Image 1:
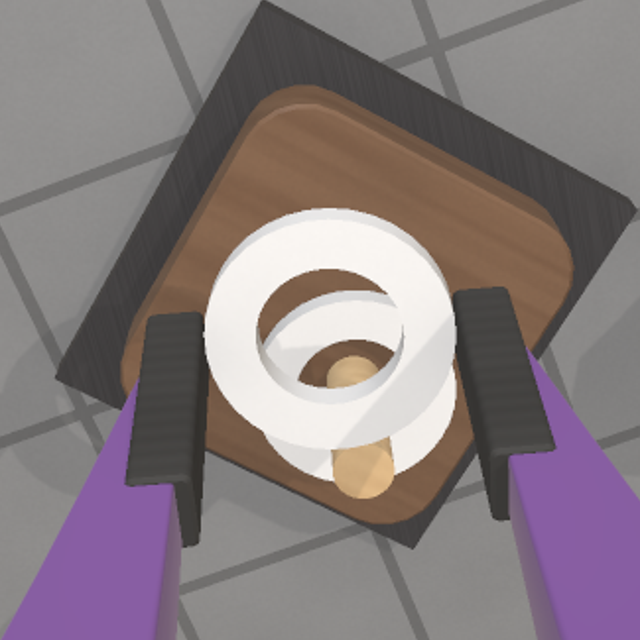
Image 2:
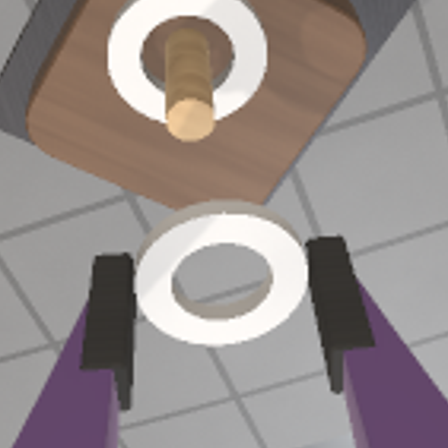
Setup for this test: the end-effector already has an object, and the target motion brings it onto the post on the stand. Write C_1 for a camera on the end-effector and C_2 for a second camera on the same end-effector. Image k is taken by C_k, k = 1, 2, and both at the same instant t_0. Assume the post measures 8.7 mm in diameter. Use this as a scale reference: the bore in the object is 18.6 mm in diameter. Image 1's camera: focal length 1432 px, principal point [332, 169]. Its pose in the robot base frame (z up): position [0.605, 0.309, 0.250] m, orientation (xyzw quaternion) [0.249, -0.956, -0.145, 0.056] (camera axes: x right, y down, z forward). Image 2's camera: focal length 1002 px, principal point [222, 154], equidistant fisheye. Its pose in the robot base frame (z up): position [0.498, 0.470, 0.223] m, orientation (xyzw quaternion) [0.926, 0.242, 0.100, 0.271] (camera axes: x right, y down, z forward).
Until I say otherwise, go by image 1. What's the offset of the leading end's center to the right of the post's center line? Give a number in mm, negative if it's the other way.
-2

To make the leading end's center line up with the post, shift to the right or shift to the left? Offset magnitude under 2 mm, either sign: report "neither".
Right

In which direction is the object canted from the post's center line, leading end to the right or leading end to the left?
Right

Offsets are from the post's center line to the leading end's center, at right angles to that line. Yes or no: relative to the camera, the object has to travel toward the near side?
No

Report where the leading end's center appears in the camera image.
[330, 323]

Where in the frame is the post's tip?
[363, 471]

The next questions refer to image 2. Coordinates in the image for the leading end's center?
[219, 267]

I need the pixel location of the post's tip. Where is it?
[190, 120]

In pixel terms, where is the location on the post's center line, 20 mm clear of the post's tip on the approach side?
[194, 185]

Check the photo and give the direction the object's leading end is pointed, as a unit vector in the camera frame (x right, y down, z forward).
[-0.10, -0.55, 0.83]

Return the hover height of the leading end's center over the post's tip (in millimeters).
9

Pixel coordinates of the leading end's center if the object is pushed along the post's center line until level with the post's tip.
[217, 238]

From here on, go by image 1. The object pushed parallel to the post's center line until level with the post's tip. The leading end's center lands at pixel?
[328, 296]

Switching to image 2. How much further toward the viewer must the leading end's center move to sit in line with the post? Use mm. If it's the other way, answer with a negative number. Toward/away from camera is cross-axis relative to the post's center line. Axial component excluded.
+27
